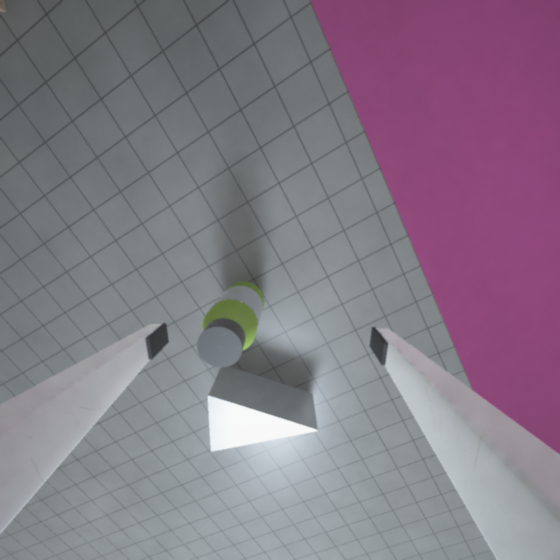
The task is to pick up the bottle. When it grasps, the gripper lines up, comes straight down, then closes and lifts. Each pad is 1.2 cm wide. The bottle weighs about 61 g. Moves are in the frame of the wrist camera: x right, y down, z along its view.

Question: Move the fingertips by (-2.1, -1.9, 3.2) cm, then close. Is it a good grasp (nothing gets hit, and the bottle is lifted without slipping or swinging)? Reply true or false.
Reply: false
